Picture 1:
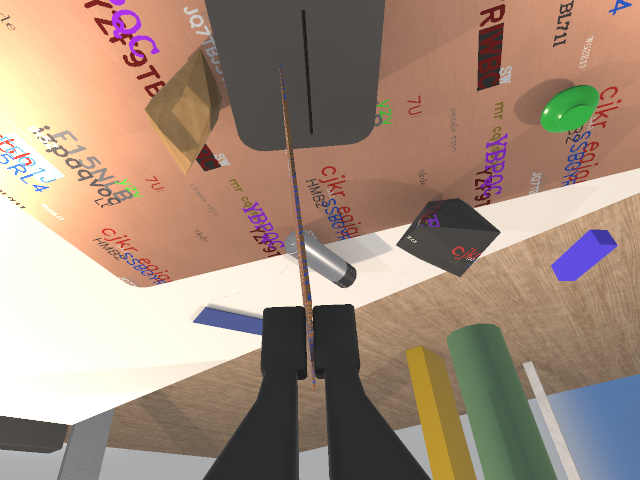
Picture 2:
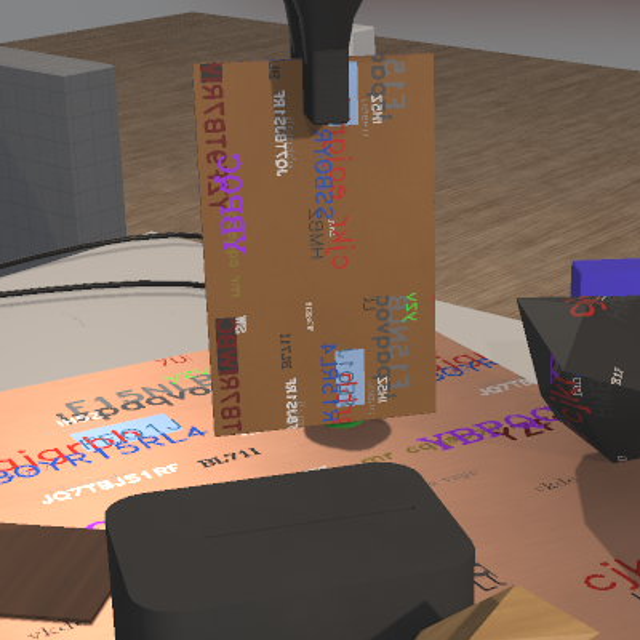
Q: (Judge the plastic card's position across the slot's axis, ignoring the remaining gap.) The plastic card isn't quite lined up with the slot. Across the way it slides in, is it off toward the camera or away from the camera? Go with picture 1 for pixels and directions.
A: away

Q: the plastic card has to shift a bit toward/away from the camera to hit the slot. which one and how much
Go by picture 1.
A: toward, 2.4 mm

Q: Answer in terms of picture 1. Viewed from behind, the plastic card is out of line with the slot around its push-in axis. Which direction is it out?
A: Clockwise

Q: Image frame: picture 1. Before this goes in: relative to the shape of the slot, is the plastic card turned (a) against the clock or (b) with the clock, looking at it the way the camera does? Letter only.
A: b

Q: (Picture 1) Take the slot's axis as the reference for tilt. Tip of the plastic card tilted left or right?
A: Left

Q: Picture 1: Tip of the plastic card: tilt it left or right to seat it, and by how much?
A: Right by 3°

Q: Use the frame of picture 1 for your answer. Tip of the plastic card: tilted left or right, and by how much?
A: Left by 3°

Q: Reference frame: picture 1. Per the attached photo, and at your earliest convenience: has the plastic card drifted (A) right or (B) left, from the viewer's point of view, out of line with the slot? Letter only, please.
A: B
